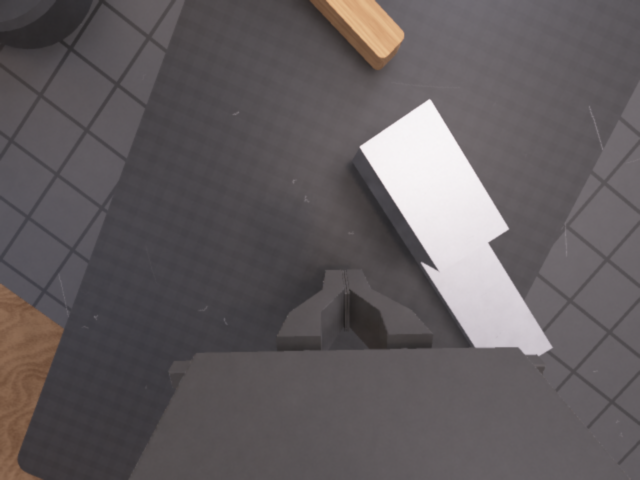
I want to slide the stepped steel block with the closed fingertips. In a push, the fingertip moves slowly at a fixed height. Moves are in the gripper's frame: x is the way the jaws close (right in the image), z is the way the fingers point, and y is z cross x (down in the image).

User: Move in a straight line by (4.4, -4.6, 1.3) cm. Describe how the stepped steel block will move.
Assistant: It slides, and turns clockwise by about 20° (seen from above).

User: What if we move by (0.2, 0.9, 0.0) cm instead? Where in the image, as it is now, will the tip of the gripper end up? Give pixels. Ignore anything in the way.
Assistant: (346, 301)

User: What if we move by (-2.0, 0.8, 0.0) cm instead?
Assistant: (308, 301)

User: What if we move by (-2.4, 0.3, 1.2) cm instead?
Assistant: (301, 281)

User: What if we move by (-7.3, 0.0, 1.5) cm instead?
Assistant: (218, 277)
